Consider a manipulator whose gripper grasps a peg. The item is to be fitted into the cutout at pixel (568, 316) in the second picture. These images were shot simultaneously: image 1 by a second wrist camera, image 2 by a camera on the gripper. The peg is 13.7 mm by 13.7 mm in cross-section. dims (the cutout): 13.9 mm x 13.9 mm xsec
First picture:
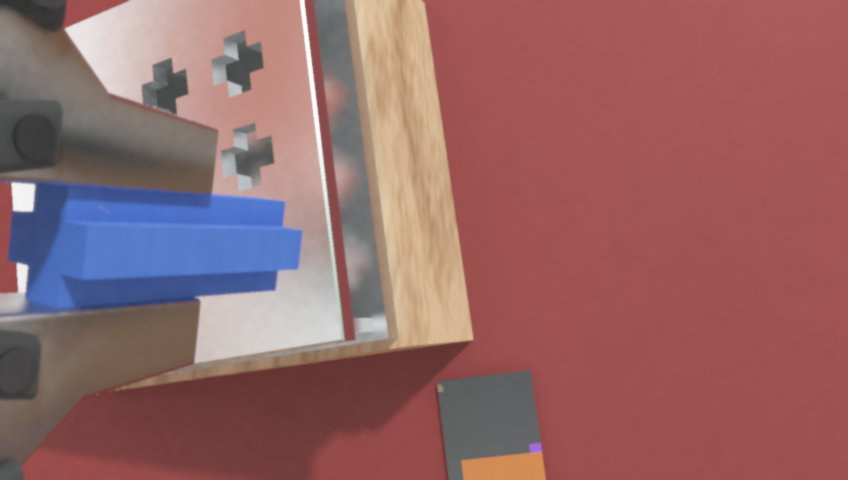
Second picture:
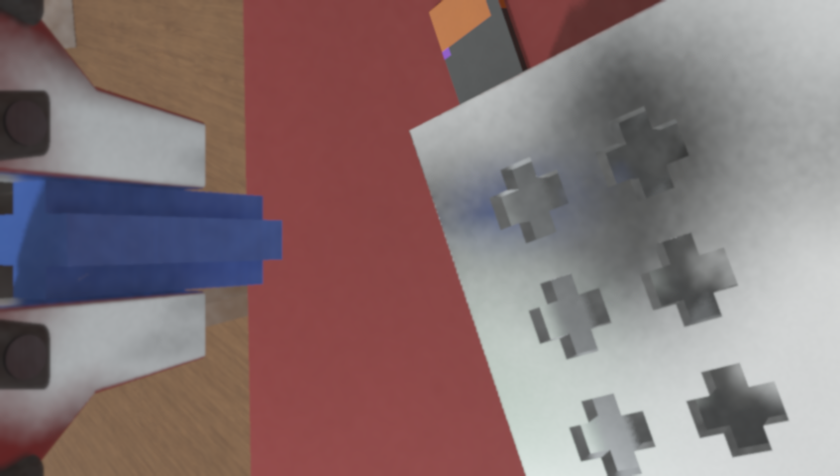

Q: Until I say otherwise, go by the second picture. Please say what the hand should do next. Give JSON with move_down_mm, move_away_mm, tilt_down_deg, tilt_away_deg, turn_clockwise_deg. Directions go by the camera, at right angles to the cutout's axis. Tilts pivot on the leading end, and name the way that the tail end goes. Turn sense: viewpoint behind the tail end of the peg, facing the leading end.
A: {"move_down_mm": 24.1, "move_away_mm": -33.2, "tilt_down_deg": 4, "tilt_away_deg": 4, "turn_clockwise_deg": -19}
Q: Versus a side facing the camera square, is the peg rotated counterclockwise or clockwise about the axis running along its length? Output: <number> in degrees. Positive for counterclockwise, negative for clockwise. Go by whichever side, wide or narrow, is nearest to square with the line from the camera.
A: 0
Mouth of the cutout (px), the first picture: (247, 156)
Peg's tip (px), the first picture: (265, 243)
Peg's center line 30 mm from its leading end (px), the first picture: (100, 243)
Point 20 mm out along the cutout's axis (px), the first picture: (181, 139)
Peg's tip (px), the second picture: (248, 240)
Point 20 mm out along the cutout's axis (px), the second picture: (518, 338)
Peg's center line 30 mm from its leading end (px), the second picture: (82, 240)
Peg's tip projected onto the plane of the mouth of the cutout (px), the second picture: (386, 224)
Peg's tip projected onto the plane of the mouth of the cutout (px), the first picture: (384, 257)
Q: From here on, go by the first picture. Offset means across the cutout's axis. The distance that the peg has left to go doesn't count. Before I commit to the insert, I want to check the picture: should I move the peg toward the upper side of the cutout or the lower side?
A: Move it toward the upper side in the picture.
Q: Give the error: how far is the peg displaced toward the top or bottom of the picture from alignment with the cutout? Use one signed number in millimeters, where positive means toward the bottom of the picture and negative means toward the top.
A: +14.5 mm
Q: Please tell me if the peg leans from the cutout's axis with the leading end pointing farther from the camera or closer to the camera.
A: Closer
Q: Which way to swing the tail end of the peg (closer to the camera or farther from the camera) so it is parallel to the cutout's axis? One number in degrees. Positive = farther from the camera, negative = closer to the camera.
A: -3
